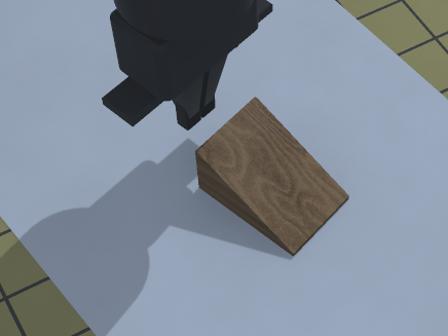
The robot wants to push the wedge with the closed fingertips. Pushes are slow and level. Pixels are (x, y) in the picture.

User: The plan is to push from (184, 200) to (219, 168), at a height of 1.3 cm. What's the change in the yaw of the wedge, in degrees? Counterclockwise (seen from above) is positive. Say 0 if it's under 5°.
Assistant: -21
